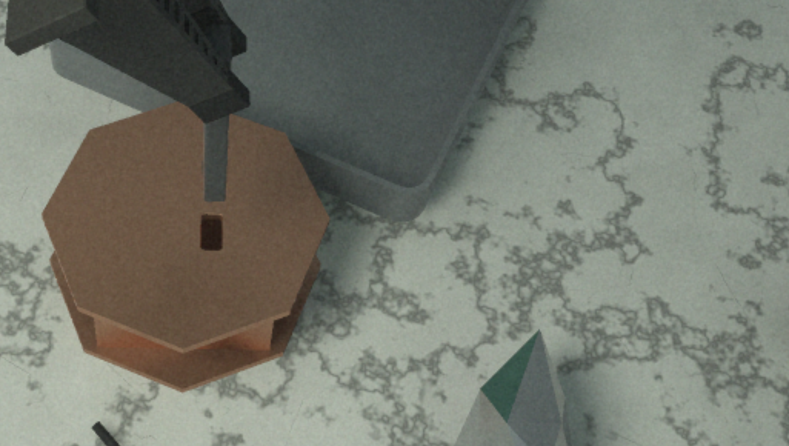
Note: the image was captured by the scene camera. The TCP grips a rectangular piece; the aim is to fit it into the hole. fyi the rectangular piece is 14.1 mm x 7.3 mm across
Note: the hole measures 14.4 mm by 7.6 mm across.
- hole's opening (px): [211, 231]
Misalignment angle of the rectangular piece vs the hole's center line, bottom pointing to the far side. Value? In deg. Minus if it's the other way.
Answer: -4
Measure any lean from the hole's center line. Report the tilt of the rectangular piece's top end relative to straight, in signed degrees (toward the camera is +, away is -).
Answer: -4°
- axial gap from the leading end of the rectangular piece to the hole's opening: 37.4 mm
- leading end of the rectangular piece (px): [214, 183]
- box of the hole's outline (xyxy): [200, 213, 222, 250]
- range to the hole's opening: 46.3 cm
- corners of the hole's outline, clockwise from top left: [201, 213], [222, 214], [222, 250], [200, 249]
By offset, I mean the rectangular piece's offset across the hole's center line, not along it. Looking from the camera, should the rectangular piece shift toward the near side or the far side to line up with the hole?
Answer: Far side
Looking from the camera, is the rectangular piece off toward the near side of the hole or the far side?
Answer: Near side
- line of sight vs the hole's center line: 29°
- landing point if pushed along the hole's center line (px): [211, 240]
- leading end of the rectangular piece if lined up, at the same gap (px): [214, 175]
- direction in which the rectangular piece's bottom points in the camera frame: [0.00, 0.59, 0.81]
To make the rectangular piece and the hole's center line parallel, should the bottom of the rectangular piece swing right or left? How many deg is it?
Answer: 0°
